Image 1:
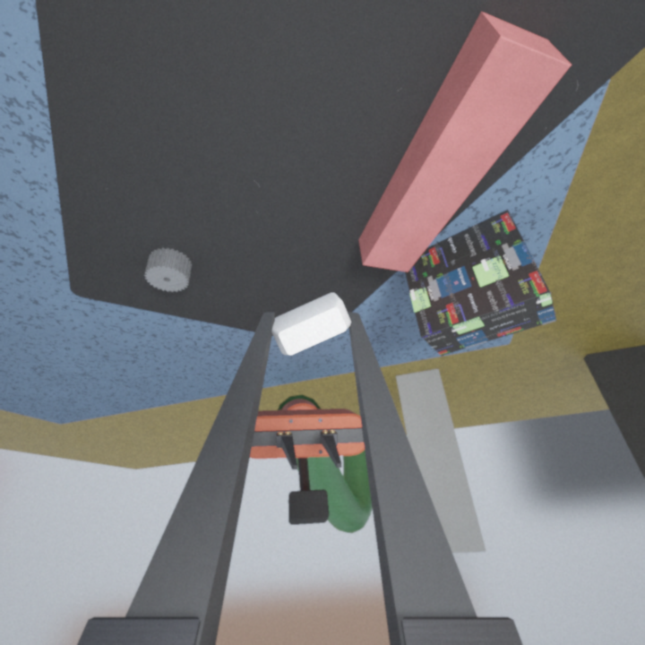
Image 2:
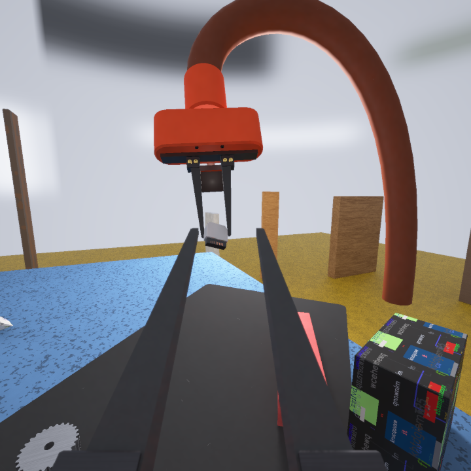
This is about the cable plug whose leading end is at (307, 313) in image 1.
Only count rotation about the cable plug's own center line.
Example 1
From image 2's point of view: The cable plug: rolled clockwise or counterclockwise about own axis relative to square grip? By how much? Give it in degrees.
23.7° clockwise
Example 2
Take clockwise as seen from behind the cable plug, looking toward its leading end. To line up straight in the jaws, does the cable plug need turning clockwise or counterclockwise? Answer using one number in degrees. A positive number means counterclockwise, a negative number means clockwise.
-23.7
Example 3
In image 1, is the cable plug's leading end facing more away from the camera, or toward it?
Away
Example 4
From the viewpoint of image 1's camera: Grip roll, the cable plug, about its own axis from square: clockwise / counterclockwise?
Counterclockwise
